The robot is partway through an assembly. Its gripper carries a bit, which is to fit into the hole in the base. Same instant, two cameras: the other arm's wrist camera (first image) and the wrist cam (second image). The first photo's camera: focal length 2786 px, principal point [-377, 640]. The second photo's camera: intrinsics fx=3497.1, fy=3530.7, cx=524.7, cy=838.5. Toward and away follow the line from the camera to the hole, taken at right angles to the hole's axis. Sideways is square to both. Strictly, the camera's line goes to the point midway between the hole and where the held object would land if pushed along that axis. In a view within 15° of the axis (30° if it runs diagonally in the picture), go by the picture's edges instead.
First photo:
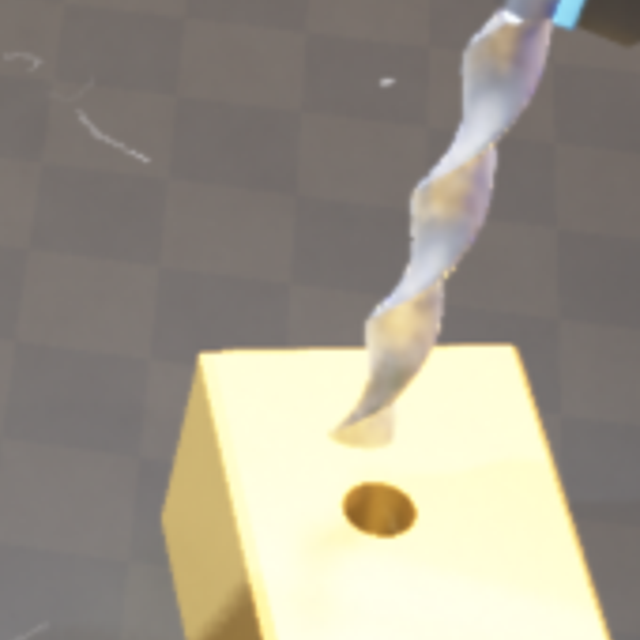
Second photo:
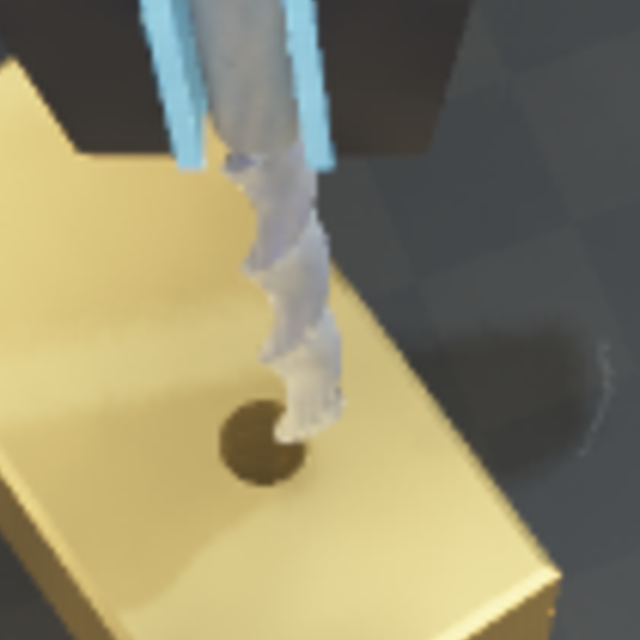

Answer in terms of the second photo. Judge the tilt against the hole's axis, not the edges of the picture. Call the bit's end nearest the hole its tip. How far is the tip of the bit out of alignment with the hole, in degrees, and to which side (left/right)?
2.6 degrees, right

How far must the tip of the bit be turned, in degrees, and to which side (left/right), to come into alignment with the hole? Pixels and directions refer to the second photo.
2.6 degrees, left

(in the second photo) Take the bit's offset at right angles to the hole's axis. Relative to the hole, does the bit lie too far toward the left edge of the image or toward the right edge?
It lies too far toward the right edge.

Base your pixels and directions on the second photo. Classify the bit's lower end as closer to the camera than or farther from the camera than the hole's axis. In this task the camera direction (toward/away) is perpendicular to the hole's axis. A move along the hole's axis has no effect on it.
Closer

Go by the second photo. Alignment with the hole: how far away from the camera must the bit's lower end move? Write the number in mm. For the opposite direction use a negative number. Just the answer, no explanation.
1
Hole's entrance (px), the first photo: [379, 509]
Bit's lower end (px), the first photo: [361, 437]
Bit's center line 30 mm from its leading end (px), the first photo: [498, 75]
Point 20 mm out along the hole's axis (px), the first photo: [452, 284]
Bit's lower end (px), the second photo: [310, 418]
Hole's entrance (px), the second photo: [263, 442]
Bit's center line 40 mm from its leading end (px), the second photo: [251, 63]
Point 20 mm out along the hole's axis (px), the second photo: [252, 295]
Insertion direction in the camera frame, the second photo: [-0.05, 0.24, 0.97]
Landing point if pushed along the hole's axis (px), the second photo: [311, 451]
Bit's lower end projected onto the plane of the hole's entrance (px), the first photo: [345, 488]
